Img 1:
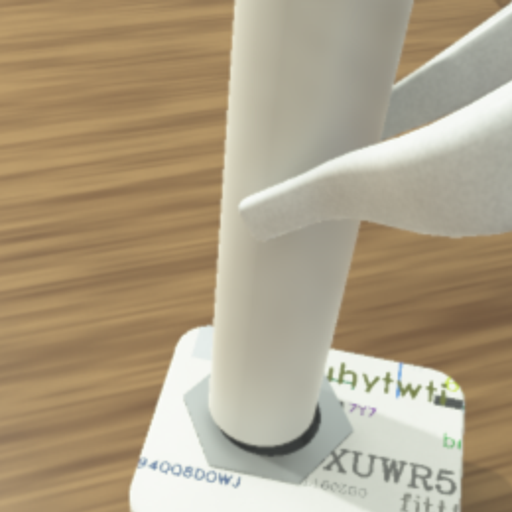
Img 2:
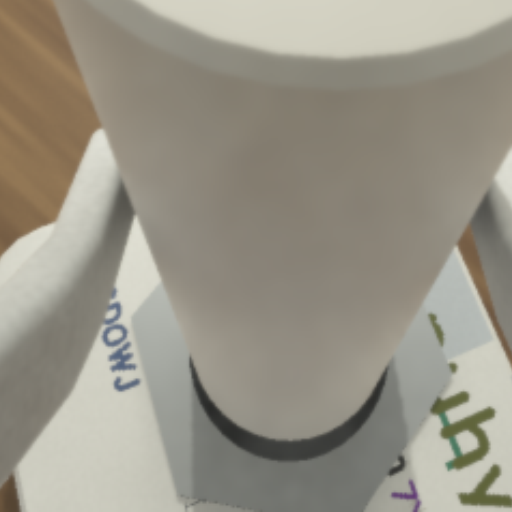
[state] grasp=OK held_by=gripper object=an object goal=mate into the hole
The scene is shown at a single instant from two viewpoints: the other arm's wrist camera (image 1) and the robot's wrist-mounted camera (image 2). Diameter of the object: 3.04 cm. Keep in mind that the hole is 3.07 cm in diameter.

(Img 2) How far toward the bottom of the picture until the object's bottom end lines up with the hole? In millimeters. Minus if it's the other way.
2.3

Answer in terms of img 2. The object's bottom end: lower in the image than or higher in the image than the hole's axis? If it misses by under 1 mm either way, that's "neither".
higher

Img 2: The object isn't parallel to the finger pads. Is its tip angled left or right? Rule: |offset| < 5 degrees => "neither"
neither

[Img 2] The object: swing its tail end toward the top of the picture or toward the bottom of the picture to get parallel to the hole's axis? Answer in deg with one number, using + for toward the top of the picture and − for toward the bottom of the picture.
-1

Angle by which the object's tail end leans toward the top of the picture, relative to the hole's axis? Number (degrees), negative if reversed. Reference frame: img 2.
1
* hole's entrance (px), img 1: (267, 412)
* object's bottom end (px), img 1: (261, 403)
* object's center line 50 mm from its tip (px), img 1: (282, 265)
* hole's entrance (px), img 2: (289, 345)
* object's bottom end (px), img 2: (289, 326)
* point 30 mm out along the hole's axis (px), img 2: (286, 307)
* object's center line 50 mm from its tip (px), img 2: (295, 238)
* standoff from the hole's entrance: 2.3 mm
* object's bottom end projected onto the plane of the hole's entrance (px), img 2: (289, 329)
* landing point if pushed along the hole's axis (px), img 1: (261, 408)
